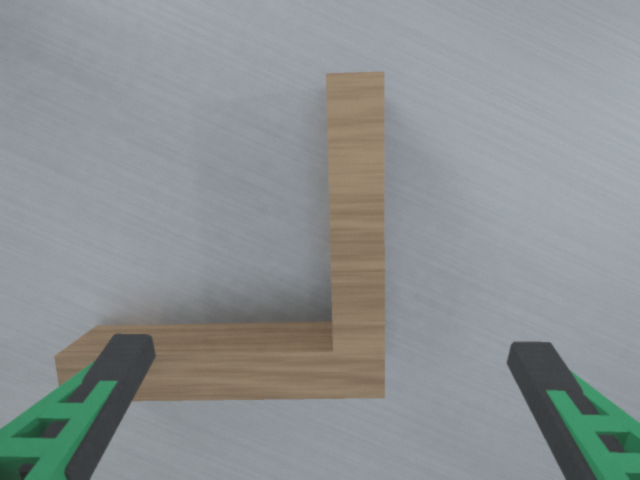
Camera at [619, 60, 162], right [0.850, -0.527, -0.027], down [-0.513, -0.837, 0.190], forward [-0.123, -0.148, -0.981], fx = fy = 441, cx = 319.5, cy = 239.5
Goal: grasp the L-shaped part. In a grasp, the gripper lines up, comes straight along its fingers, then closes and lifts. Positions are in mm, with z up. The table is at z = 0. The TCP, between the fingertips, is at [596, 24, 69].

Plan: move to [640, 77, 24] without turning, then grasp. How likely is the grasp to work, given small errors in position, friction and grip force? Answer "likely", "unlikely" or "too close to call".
too close to call

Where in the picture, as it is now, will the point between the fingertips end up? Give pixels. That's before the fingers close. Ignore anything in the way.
[364, 68]

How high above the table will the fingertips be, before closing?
24 mm
